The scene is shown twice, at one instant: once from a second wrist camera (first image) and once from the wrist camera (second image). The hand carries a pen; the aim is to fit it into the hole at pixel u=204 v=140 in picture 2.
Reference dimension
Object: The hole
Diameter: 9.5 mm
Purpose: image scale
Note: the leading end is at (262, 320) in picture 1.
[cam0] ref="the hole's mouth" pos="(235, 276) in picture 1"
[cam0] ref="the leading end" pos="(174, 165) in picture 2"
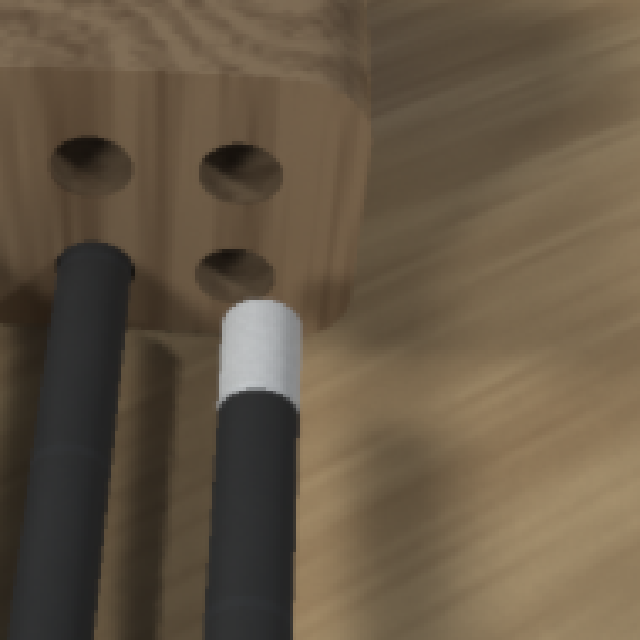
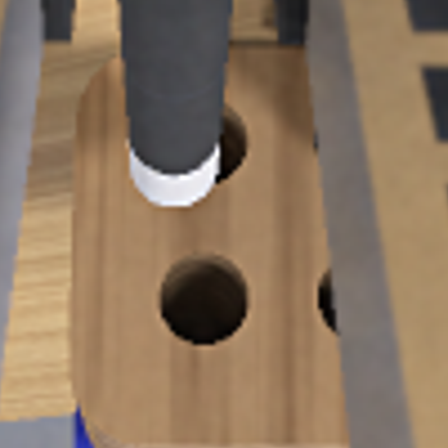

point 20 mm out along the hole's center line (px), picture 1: (228, 394)
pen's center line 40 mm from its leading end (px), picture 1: (249, 599)
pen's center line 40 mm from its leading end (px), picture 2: (174, 57)
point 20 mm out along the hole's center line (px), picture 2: (207, 93)
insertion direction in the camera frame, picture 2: [-0.04, 0.42, 0.91]
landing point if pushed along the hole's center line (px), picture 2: (173, 192)
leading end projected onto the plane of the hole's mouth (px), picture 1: (265, 245)
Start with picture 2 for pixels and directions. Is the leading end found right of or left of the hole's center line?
left
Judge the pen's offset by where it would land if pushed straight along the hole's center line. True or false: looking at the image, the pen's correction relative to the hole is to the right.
True
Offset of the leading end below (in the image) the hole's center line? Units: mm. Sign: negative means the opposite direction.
+6
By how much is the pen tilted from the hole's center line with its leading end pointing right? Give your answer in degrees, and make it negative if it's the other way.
0
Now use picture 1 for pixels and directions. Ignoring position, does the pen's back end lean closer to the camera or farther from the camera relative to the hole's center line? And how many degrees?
0°
